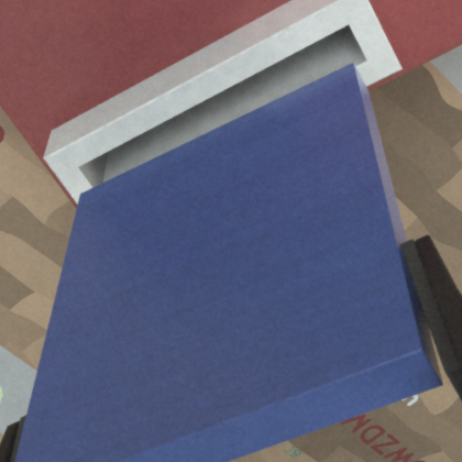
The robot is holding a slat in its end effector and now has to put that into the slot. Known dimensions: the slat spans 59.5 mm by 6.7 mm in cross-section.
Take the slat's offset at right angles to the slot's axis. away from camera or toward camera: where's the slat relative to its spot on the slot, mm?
away from camera, 1.9 mm
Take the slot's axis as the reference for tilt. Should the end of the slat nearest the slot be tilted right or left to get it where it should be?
left
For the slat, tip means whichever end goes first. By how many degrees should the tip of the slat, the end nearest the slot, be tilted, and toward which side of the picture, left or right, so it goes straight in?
2° to the left
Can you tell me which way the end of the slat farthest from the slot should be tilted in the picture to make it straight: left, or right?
Right
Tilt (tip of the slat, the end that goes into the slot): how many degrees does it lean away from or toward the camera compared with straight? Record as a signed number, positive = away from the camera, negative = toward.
-4°
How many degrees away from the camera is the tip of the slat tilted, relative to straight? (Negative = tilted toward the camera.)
-4°
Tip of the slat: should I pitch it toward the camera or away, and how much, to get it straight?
Away, 4°
